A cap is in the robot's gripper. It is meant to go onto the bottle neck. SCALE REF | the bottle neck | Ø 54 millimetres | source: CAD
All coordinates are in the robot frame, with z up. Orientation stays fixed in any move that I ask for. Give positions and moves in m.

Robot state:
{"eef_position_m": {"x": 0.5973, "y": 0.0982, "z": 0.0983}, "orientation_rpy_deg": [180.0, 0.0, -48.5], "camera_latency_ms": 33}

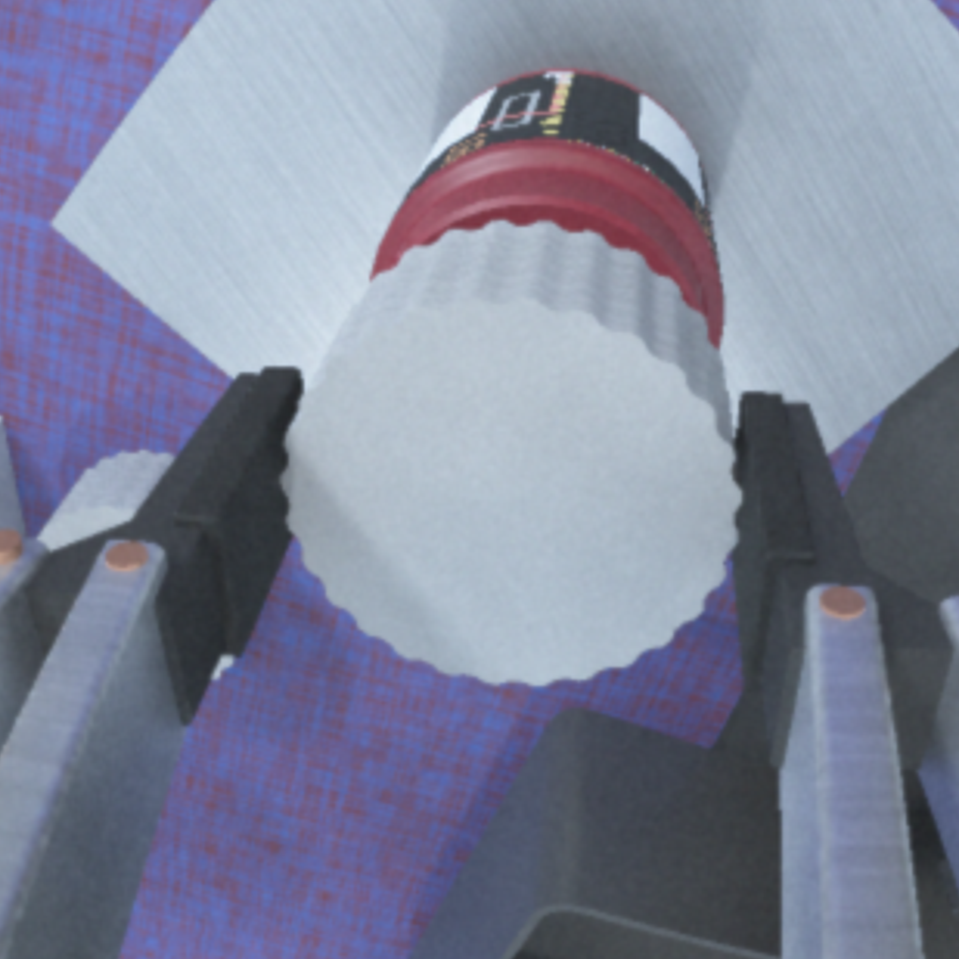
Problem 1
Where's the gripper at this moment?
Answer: {"x": 0.5973, "y": 0.0982, "z": 0.0983}
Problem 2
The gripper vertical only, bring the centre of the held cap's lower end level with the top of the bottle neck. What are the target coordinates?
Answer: {"x": 0.5973, "y": 0.0982, "z": 0.0818}
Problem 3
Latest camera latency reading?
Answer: 33 ms
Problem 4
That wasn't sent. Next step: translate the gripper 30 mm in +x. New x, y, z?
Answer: {"x": 0.6273, "y": 0.0982, "z": 0.0983}
